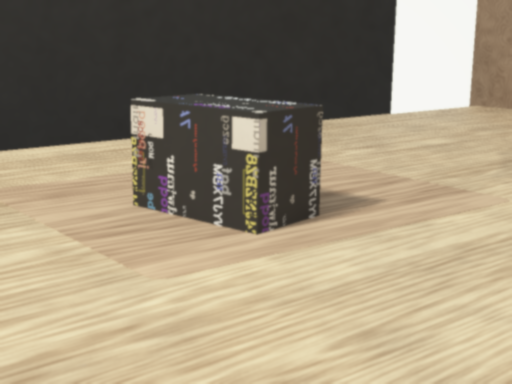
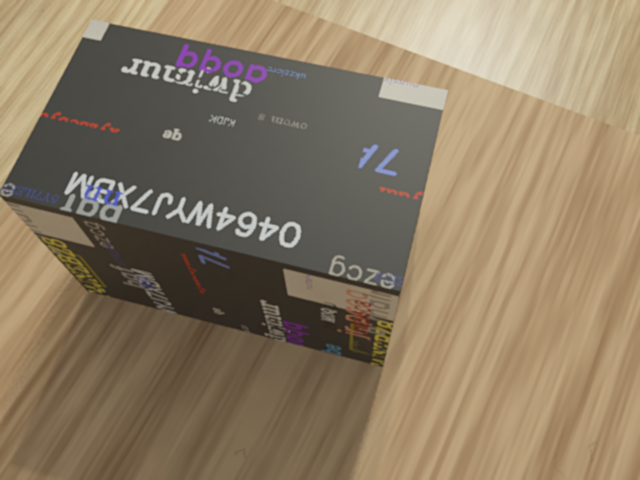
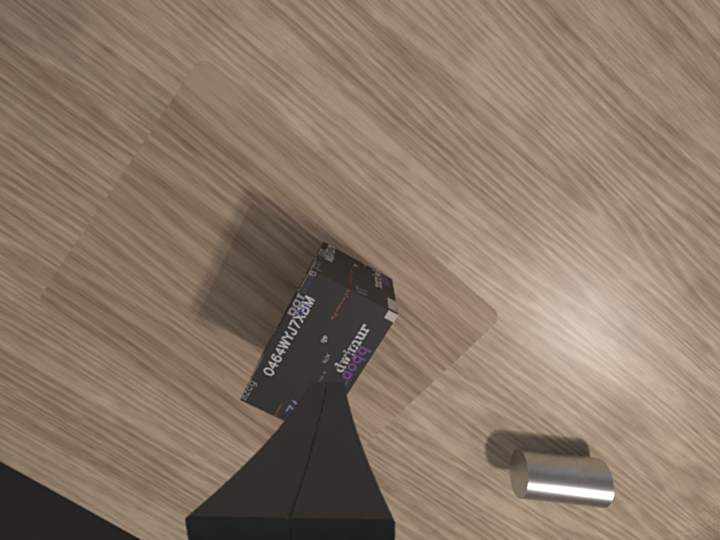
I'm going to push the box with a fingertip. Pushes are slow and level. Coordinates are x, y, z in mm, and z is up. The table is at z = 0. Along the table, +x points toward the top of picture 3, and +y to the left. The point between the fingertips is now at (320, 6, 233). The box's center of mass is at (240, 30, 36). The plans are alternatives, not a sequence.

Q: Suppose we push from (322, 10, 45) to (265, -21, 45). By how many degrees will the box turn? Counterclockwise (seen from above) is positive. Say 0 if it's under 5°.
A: -22

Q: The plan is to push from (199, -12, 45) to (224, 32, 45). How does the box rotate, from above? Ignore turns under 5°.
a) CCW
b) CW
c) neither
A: b
